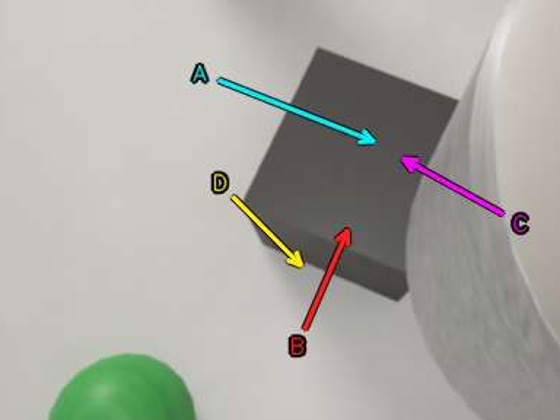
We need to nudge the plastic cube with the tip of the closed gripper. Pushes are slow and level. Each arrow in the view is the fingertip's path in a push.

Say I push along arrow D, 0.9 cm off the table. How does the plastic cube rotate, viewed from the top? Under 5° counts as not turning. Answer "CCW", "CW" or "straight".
CCW
